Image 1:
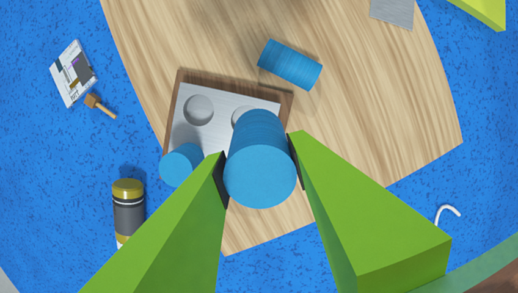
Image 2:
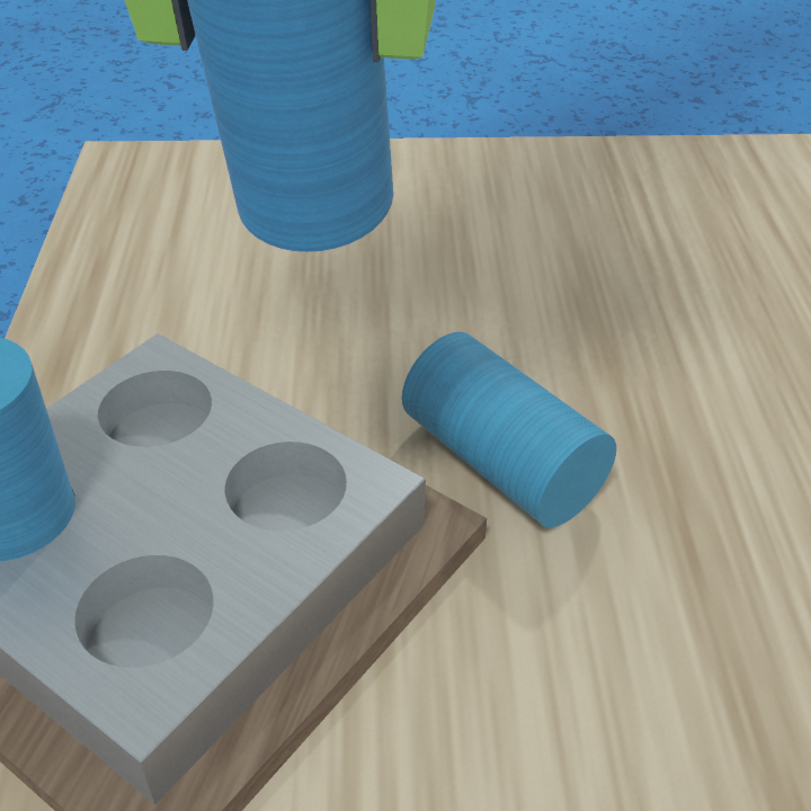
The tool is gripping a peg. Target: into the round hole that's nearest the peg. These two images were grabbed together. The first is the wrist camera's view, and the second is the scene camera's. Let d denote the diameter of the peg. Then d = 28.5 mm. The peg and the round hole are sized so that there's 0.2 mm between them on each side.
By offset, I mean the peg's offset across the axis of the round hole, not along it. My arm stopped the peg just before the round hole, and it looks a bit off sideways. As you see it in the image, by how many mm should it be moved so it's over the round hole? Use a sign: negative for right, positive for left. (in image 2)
+11.0 mm
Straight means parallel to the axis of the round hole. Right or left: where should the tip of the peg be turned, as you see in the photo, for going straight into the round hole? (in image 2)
left
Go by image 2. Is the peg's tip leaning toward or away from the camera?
It's leaning away from the camera.
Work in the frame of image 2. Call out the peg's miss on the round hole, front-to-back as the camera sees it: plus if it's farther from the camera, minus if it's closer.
-4.8 mm
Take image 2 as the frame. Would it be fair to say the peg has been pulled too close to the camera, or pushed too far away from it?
pulled
